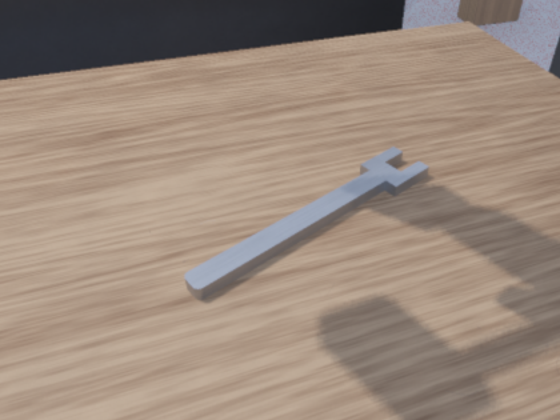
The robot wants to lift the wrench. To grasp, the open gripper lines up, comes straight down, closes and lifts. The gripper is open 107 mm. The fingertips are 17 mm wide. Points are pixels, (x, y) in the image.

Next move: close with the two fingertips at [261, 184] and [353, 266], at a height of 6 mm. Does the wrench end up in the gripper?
Yes.
